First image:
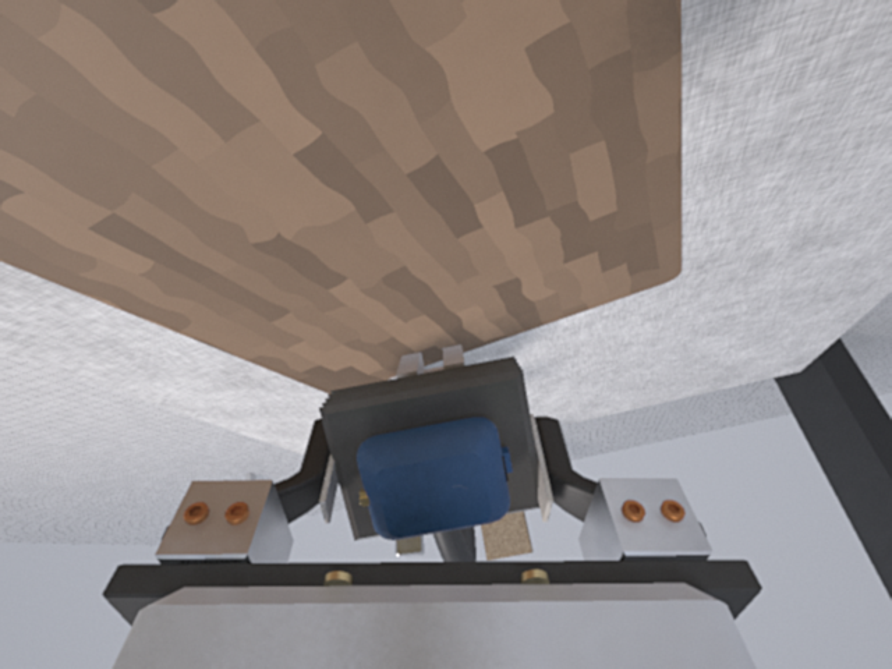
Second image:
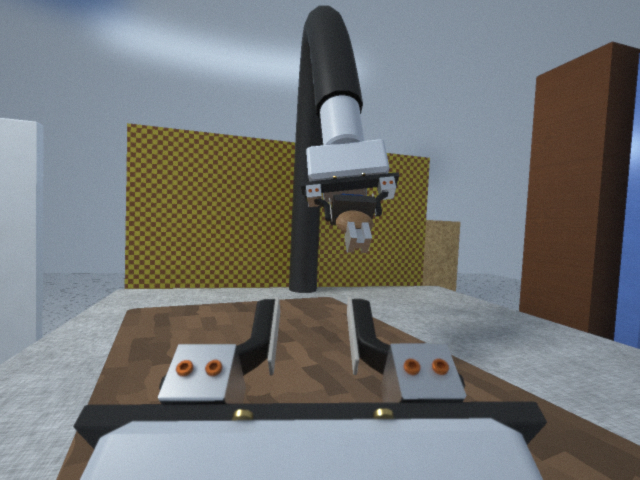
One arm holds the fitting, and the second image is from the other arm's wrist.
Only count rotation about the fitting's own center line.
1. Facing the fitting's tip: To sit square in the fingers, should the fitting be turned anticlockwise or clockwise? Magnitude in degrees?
11 degrees anticlockwise
